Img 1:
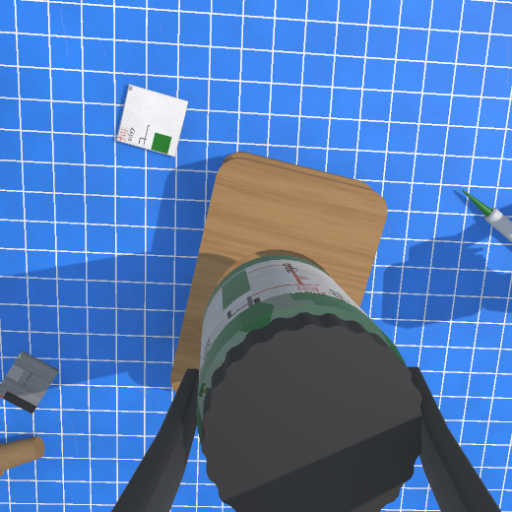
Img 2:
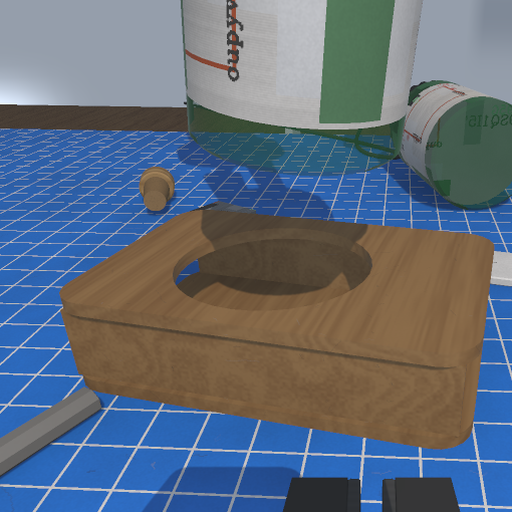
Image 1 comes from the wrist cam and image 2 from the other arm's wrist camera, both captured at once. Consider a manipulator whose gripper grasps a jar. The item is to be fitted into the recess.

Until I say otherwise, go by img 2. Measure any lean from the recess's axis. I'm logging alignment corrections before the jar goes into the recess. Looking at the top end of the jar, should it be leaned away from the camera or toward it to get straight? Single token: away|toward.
away
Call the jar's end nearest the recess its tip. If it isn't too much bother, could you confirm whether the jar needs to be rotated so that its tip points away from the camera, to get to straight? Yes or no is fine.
No
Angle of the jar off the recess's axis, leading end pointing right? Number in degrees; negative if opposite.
-5
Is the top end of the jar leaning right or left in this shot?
Right.
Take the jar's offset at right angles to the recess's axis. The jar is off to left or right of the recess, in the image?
Right
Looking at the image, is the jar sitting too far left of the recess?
No
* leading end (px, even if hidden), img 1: (276, 326)
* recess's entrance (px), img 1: (275, 312)
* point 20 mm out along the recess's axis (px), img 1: (276, 327)
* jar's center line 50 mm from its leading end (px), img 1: (291, 366)
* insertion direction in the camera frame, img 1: [-0.05, -0.23, 0.97]
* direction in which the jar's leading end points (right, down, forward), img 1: [-0.13, -0.12, 0.98]
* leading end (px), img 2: (297, 140)
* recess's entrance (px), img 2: (274, 263)
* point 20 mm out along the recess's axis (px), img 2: (270, 208)
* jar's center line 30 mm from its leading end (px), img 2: (302, 36)
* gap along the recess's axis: 42.1 mm
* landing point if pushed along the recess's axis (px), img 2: (304, 262)
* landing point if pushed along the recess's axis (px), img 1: (274, 294)
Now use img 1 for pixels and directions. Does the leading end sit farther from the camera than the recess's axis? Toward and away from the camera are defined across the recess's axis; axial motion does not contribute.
no
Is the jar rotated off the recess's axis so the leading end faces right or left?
left
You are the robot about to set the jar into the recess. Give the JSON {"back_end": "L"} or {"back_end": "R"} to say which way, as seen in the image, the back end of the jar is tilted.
{"back_end": "R"}
